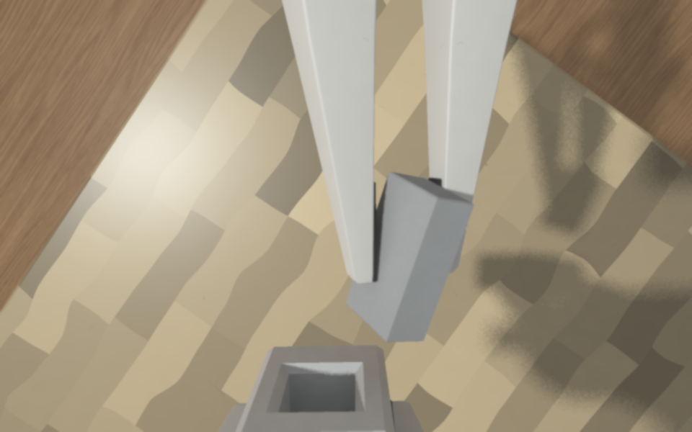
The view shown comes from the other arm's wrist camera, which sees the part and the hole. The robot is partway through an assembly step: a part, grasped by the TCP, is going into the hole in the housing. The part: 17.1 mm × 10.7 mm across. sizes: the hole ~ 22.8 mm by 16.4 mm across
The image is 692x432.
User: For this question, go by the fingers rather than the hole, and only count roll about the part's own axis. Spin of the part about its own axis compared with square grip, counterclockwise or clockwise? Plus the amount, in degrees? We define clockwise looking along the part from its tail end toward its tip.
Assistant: 10.9° counterclockwise
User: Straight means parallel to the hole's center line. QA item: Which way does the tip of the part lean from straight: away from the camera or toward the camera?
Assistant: The tip leans 7.3° away from the camera.
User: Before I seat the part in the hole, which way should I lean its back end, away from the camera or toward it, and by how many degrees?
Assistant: Away from the camera, by 7.3 degrees.
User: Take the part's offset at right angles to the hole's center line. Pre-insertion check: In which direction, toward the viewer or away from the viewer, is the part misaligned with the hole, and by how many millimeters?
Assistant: Away from the viewer, 2 mm
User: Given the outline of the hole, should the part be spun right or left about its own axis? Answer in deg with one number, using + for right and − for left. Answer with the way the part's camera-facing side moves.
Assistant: -33.6
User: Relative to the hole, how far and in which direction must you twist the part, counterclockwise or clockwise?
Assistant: Twist it 33.6° clockwise.
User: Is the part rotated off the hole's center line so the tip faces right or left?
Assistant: Left
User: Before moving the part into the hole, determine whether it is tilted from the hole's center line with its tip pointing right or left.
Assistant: Left
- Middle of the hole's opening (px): [319, 384]
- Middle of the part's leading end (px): [383, 322]
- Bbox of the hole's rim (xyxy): [276, 365, 355, 408]
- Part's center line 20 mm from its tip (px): [411, 242]
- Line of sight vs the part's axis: 67.2°
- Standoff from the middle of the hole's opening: 14 mm
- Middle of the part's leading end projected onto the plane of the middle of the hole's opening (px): [384, 379]
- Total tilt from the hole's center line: 19.5°
